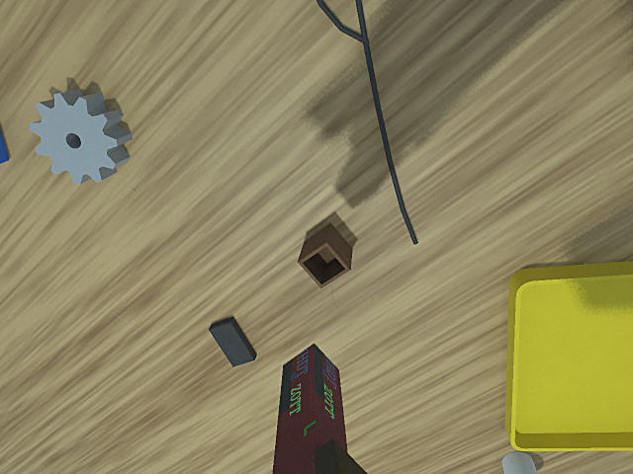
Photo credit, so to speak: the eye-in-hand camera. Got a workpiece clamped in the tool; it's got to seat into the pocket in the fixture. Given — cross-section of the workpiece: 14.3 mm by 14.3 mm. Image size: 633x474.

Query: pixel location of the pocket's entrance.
(323, 266)
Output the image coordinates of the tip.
(311, 366)
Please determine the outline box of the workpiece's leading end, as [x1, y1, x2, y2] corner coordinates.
[286, 344, 335, 387]
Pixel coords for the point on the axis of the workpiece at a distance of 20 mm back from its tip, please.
(311, 403)
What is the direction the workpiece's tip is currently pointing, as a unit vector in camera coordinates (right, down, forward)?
[-0.01, -0.31, 0.95]
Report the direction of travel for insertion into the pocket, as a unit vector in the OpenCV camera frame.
[0.12, -0.41, 0.90]
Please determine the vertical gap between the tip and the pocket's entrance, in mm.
79.8
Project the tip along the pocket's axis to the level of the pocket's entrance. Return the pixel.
(330, 262)
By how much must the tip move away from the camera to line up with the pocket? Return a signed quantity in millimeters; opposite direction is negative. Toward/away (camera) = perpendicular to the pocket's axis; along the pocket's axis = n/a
2.6
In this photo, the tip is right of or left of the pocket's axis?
Right
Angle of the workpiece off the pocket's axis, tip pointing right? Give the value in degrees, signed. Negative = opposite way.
-6
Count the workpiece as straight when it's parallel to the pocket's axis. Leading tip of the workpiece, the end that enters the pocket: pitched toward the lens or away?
Away
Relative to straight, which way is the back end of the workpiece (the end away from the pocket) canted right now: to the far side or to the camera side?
Camera side
